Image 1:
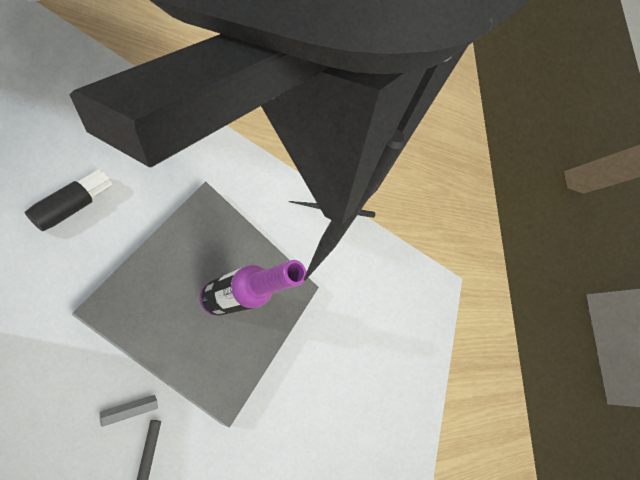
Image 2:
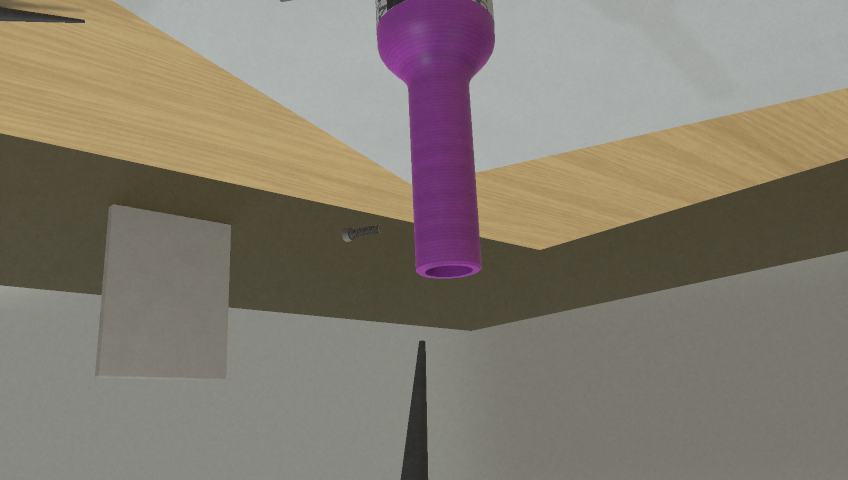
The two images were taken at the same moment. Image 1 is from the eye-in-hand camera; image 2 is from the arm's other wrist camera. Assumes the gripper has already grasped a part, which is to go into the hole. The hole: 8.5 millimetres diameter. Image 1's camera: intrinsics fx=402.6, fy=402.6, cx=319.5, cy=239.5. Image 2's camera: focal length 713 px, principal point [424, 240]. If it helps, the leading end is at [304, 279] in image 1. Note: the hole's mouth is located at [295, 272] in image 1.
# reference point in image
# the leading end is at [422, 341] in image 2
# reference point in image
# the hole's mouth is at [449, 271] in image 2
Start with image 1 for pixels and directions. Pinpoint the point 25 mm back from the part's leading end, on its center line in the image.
[320, 254]

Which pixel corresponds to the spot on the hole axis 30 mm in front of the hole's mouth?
[334, 259]

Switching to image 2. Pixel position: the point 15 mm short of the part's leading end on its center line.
[417, 424]

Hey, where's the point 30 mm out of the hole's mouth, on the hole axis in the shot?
[459, 449]

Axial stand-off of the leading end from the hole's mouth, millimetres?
11.9 mm

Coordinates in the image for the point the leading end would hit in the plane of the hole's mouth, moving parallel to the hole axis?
[419, 275]

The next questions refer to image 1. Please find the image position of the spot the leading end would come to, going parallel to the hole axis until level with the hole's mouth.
[290, 283]

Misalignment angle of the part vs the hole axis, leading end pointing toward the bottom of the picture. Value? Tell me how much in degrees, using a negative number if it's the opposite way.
16

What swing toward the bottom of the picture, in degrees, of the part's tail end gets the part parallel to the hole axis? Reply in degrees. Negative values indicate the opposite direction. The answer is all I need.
16

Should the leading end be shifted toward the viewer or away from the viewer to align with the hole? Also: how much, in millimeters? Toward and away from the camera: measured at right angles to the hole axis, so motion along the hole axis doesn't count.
4.0 mm away

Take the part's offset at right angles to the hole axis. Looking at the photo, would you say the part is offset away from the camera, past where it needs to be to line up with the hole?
No

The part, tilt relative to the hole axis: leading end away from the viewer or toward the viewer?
Away

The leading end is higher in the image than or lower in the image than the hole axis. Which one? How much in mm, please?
4.0 mm lower

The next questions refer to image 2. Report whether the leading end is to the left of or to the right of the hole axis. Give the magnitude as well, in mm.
5.3 mm left

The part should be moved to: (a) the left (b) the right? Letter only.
b
